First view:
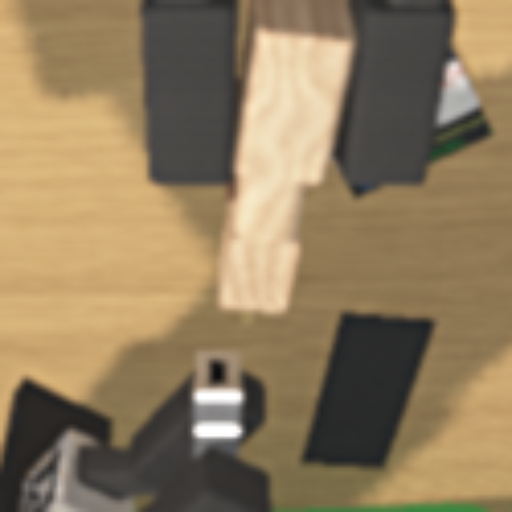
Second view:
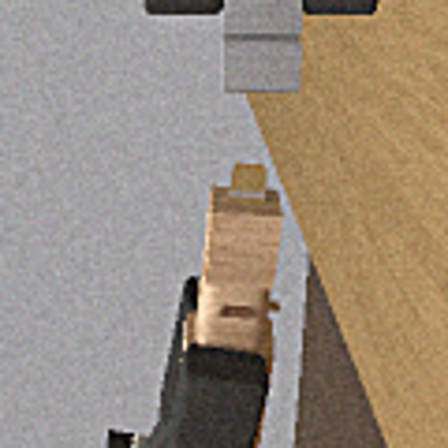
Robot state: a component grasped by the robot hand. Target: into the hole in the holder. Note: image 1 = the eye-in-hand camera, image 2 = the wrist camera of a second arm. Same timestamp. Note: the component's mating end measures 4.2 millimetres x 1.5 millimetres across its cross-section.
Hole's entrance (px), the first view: (217, 372)
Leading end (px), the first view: (245, 312)
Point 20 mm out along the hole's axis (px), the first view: (220, 242)
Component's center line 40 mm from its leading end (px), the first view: (303, 9)
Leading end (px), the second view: (250, 166)
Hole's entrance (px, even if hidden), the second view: (260, 87)
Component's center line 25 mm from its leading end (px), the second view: (229, 338)
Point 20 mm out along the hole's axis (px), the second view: (256, 252)
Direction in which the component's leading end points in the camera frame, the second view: [0.08, -0.96, -0.25]
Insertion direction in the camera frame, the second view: [0.00, -0.99, -0.15]
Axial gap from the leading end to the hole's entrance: 10.3 mm
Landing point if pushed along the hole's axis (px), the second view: (251, 81)
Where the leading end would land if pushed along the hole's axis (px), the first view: (243, 376)
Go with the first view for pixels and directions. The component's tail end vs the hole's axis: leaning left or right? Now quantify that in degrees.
Right, 6°
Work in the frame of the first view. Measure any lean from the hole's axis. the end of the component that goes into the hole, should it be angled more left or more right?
right
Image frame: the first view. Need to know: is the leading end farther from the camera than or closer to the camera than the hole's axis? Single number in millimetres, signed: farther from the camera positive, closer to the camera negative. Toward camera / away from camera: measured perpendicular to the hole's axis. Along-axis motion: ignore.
-0.7
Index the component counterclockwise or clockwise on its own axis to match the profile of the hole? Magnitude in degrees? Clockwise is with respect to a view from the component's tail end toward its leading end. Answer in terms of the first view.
Can't tell exactly from this view: somewhere between 25° clockwise and 4° counterclockwise. A closer look or another angle would help.
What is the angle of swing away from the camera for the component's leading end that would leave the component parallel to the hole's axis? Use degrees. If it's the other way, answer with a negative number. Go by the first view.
-4
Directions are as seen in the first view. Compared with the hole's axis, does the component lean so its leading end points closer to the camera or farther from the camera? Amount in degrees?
Farther, 4°
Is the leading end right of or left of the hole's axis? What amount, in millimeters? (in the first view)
Right, 3.2 mm
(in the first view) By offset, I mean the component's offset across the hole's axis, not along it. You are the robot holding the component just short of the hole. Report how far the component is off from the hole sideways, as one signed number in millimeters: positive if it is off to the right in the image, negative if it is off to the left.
+3.2 mm
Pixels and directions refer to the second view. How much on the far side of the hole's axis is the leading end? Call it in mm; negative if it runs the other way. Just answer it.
3.1
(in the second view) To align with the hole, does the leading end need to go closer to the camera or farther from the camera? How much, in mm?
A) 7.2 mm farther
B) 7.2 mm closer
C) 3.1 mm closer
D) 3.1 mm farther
C
